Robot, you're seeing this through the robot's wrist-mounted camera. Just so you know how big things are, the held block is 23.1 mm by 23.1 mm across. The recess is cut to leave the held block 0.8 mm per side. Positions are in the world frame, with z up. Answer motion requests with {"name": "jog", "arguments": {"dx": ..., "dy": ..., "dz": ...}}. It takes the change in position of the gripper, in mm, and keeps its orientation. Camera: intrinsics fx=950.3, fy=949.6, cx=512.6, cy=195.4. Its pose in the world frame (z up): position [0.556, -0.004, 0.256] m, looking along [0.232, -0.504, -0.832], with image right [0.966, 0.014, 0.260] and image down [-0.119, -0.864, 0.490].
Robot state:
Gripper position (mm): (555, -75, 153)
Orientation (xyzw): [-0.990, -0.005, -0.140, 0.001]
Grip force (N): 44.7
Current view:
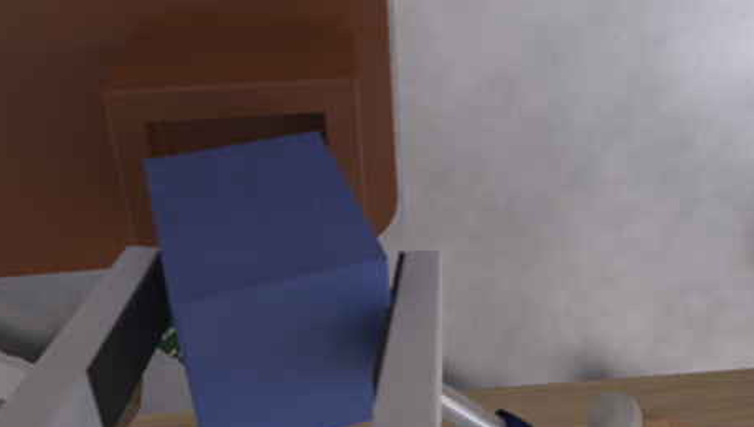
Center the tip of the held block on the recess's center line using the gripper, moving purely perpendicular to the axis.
{"name": "jog", "arguments": {"dx": 0, "dy": 0, "dz": 0}}
